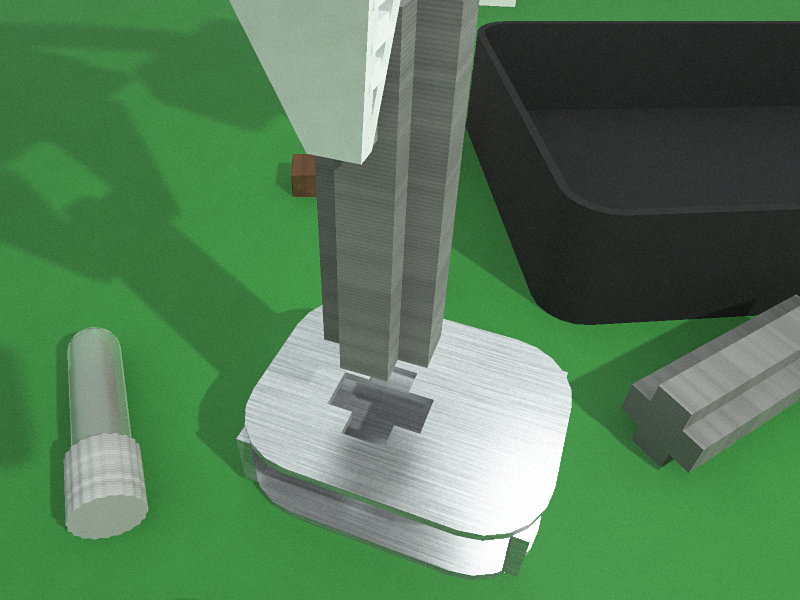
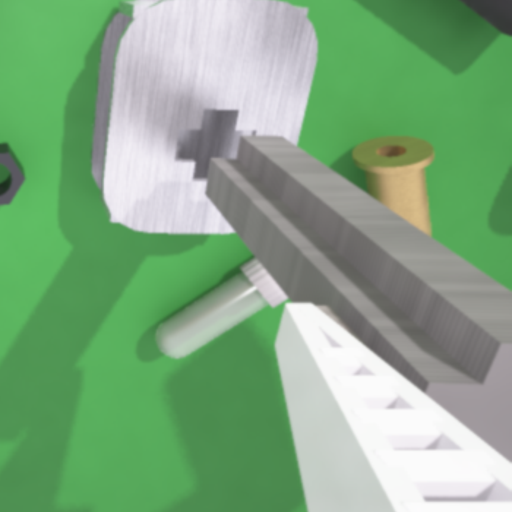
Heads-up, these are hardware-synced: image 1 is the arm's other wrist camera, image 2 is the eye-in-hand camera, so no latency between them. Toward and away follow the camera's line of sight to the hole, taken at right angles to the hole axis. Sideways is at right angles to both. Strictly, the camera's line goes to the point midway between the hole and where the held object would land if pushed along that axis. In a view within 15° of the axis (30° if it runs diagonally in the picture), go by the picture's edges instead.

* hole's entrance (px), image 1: (381, 401)
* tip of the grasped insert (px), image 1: (383, 337)
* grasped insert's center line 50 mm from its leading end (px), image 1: (391, 62)
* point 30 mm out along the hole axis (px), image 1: (384, 292)
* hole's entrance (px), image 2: (215, 146)
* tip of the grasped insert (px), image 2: (252, 177)
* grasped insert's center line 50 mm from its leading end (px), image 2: (435, 347)
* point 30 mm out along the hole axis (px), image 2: (280, 199)
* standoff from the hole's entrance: 19.0 mm
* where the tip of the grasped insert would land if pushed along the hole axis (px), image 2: (215, 146)
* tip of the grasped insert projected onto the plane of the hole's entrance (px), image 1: (380, 401)
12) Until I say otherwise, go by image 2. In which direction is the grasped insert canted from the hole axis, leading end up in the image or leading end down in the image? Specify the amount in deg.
up, 2 degrees
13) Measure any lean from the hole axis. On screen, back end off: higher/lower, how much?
Lower, 2°
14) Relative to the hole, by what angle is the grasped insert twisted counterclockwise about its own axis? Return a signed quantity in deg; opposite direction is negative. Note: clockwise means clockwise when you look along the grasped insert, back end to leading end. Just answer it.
+1
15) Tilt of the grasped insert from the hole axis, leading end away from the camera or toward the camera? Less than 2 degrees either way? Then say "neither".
neither
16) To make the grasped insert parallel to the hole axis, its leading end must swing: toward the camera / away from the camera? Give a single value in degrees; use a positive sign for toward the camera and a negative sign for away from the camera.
+1
